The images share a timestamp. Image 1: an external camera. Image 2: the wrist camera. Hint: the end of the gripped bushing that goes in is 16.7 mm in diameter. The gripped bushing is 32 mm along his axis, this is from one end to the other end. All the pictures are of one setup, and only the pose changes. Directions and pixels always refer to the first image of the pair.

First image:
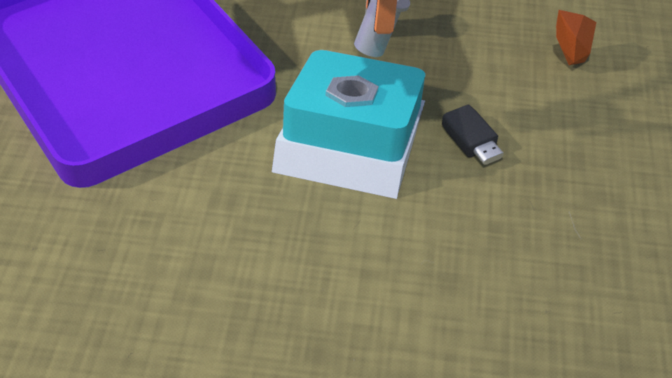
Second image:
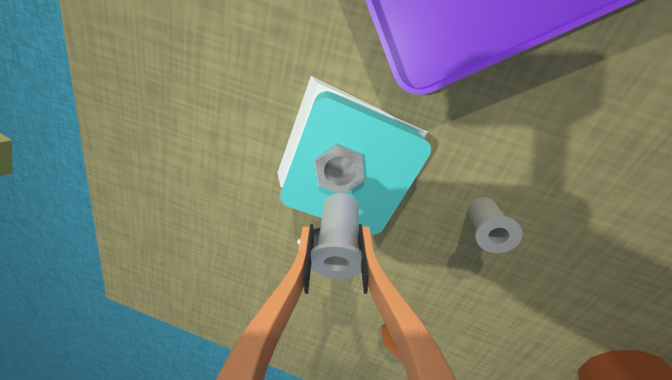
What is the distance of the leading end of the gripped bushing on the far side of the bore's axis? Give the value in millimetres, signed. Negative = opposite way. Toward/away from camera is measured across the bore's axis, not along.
+1.9
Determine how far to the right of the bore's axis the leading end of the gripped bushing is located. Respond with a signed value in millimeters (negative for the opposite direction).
+6.6
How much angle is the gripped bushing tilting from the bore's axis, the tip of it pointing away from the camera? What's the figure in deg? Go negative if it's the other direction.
+1
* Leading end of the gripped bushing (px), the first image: (369, 47)
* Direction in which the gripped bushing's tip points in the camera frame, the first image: [-0.31, 0.74, 0.60]

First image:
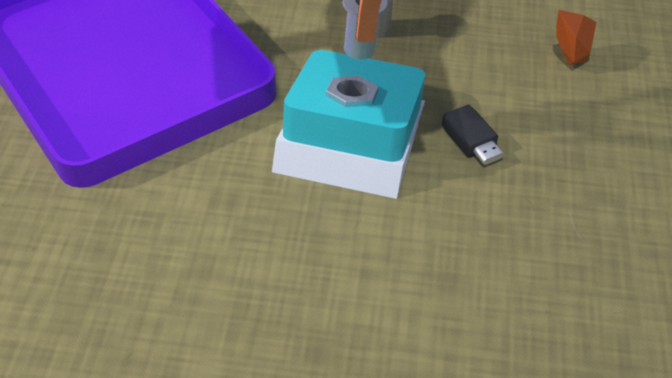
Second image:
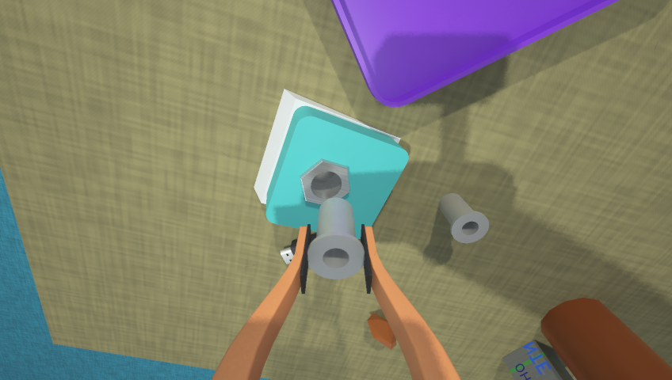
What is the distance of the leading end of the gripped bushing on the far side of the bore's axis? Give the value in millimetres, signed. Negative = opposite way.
+0.9
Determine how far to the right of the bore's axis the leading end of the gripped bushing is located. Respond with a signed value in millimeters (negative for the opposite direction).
+1.7
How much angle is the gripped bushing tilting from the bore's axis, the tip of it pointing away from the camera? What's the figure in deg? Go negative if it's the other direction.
+12
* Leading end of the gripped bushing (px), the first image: (359, 49)
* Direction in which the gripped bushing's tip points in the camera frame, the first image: [-0.07, 0.66, 0.75]

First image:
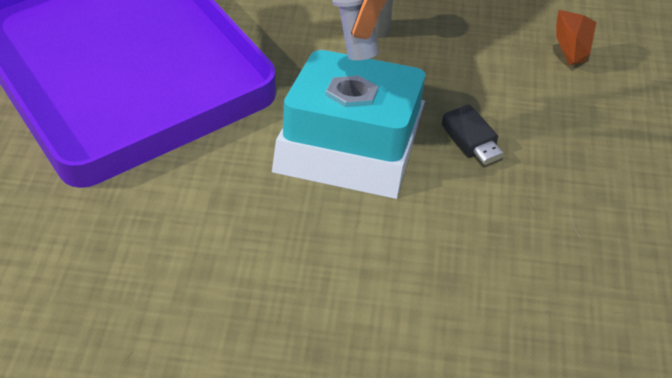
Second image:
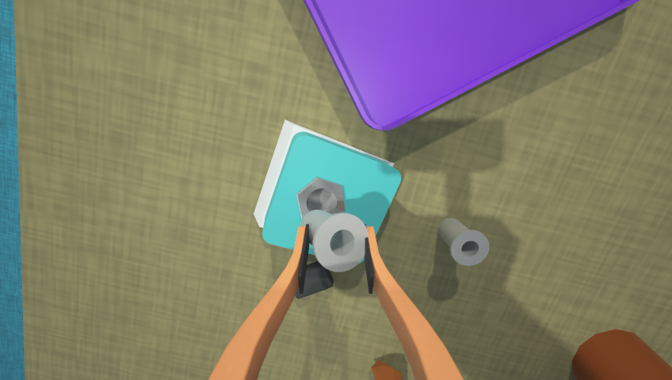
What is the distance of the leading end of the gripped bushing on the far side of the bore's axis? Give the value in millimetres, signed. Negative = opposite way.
-4.9
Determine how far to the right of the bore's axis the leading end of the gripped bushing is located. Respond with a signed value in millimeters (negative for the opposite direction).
+4.1
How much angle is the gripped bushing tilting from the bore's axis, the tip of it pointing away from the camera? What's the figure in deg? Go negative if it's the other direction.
-9
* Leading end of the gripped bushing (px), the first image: (363, 54)
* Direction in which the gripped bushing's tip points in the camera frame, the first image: [0.17, 0.88, 0.44]

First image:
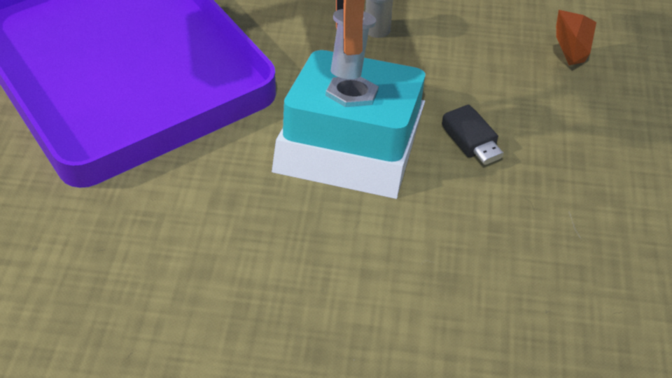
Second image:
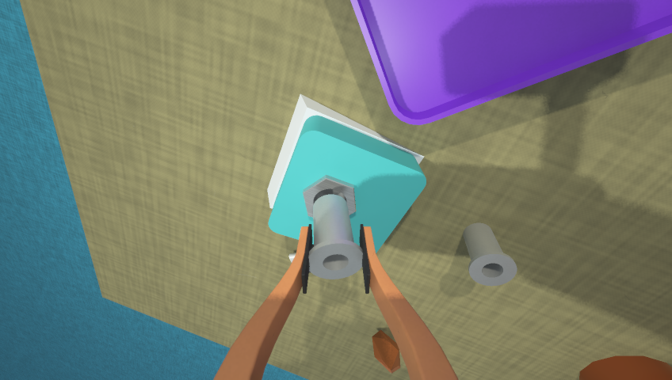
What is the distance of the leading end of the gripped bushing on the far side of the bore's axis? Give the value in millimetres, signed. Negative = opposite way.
-0.6
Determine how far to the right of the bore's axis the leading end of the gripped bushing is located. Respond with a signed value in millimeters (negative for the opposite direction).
-4.3
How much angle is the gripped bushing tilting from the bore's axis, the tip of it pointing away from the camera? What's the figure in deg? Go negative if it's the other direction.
-6
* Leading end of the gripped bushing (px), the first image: (346, 72)
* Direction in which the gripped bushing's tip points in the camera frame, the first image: [-0.14, 0.85, 0.51]

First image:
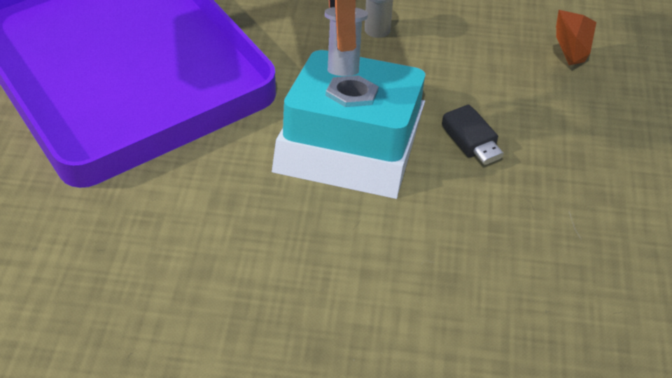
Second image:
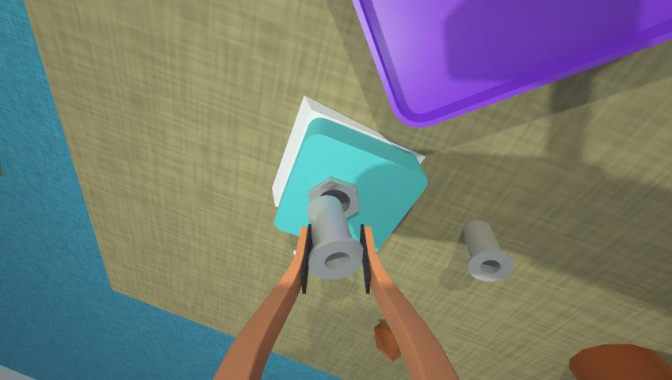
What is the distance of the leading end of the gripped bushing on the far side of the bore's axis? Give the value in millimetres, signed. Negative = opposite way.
-5.8
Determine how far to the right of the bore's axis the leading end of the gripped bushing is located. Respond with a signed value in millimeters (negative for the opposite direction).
-5.8
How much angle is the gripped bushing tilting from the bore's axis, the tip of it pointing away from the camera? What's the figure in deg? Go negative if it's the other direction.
-11
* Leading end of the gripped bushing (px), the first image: (343, 70)
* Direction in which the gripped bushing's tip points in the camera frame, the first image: [-0.05, 0.90, 0.44]

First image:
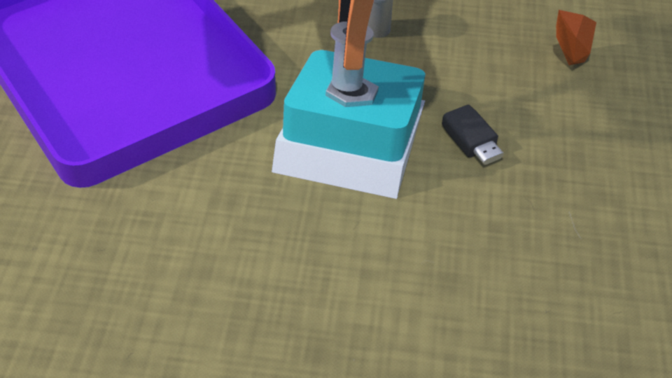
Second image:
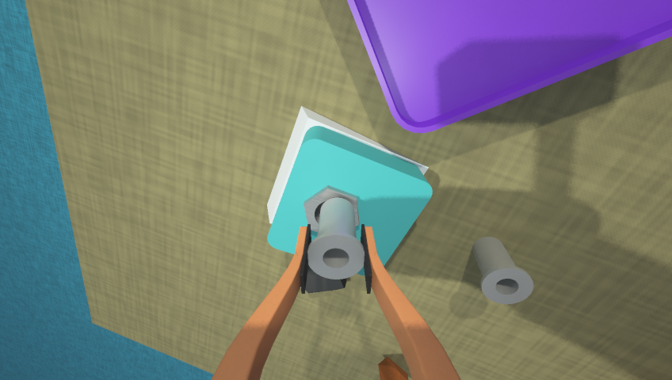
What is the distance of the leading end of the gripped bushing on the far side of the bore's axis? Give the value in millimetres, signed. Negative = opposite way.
+2.0
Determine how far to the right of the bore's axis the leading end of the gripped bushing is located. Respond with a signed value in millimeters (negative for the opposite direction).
-3.3
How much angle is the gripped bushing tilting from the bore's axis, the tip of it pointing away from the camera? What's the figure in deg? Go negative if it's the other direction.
+1
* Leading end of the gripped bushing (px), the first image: (347, 83)
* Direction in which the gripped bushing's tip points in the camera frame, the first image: [-0.08, 0.78, 0.62]
